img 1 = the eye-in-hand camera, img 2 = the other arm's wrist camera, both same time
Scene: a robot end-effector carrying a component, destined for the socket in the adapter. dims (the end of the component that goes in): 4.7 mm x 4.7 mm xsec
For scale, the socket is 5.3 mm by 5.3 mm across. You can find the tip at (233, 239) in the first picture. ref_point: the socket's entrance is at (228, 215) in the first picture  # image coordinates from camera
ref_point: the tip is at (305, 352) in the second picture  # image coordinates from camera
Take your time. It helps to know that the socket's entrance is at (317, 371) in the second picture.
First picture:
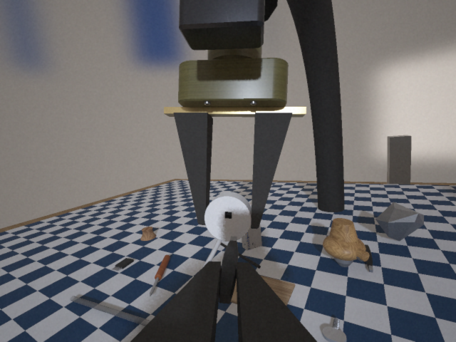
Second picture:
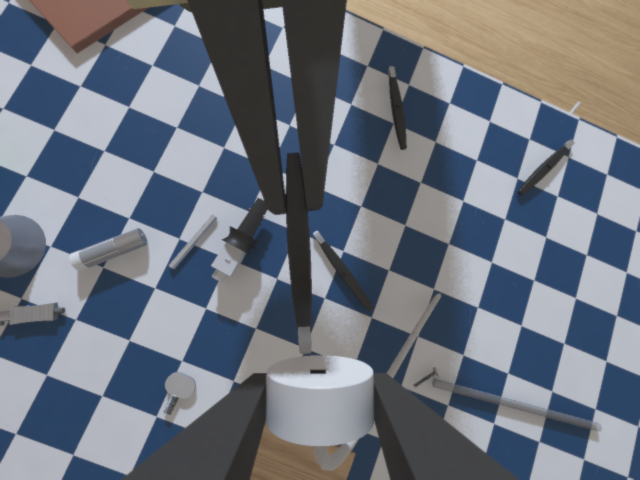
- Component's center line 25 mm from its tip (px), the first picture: (231, 251)

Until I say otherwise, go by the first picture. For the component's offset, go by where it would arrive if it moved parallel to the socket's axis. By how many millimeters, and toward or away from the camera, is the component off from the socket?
15.9 mm away from the camera.
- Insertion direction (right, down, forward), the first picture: [0.14, -0.13, 0.98]

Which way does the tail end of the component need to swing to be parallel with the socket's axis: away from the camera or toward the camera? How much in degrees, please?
7.0 degrees away

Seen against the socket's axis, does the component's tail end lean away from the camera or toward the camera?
Toward
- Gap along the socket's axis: 2.1 mm

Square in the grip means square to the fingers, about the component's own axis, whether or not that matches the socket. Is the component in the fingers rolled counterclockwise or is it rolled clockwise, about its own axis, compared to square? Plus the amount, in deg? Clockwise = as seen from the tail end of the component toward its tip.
Can't tell exactly from this view: somewhere between 12.0 degrees clockwise and 28.0 degrees counterclockwise. I'd look again from closer, or from another side.

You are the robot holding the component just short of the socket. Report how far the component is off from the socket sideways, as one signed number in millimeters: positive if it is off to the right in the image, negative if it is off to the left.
+9.9 mm

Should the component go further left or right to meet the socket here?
left
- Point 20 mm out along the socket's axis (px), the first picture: (224, 224)
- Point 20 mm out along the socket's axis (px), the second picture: (318, 311)

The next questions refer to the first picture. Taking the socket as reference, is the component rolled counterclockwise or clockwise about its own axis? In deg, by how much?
Hard to tell from this view: probably between 32.0 degrees clockwise and 8.0 degrees counterclockwise. A closer look or another angle would help.
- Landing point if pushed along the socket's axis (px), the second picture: (305, 357)
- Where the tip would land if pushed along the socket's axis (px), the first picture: (234, 237)

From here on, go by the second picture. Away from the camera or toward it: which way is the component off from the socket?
away

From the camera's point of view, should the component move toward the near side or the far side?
Toward the near side.

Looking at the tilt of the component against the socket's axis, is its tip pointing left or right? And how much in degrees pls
3.7 degrees right

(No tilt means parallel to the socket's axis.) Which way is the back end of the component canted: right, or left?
It's canted left.
